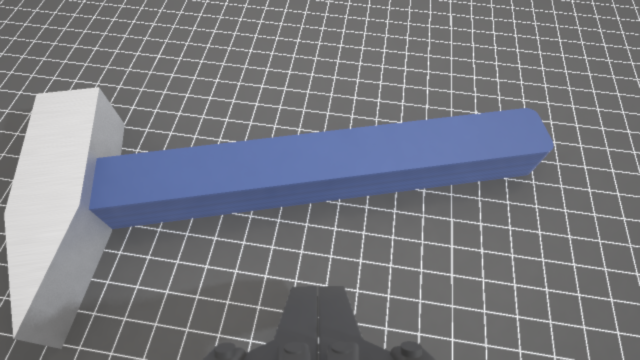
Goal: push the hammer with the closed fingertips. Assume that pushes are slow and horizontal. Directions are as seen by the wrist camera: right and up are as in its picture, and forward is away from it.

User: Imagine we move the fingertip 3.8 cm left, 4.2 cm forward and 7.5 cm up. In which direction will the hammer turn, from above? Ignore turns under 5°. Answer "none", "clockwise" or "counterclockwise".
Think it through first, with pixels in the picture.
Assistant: The push goes from (318, 306) to (233, 110).
In the picture, it goes mostly up.
The center of mass is at (98, 184). Projected to the push's height, it's at (95, 181).
The push's line passes right of the center of mass.
Pushing up, right of the center of mass, turns it counterclockwise.
Answer: counterclockwise
